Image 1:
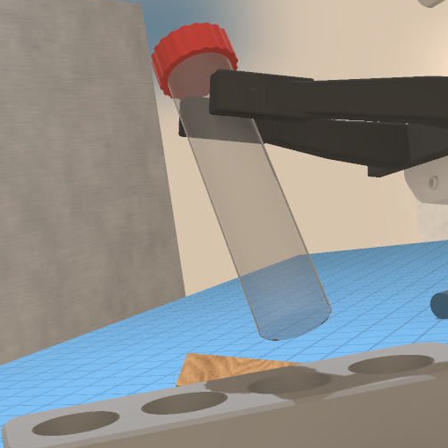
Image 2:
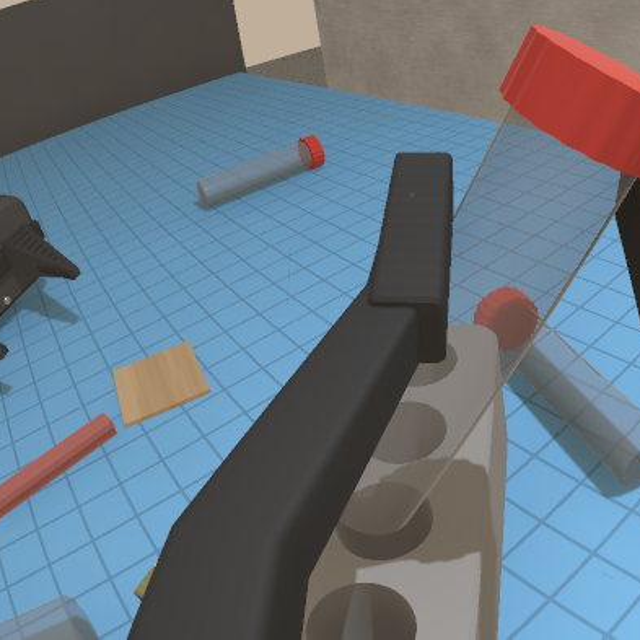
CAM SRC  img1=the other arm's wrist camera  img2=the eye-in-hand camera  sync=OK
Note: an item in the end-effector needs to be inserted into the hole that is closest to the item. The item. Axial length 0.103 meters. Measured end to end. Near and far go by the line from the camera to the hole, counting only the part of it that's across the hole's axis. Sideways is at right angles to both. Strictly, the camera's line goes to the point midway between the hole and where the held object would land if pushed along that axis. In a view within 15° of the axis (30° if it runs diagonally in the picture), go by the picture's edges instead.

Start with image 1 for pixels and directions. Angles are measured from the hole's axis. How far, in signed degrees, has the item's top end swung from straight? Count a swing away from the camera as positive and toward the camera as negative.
+28.9°
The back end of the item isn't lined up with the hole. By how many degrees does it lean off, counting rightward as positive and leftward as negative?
-11.8°
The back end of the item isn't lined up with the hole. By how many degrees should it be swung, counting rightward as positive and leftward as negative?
+11.8°
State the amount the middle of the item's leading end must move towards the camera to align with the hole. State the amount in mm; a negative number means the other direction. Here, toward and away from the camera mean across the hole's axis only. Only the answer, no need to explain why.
1.4
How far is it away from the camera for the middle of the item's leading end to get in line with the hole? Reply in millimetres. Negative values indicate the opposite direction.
-1.4
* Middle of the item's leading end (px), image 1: [296, 325]
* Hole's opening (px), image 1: [289, 383]
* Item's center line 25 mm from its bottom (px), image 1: [267, 249]
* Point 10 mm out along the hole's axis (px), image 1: [284, 348]
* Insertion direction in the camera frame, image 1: [0.15, 0.99, 0.01]
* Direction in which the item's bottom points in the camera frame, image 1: [0.26, 0.83, -0.49]
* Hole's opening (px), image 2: [383, 519]
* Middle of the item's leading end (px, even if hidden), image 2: [365, 496]
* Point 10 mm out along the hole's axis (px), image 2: [375, 495]
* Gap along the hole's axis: 15.8 mm
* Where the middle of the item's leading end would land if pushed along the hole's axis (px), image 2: [380, 534]
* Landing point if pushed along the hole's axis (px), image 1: [304, 380]
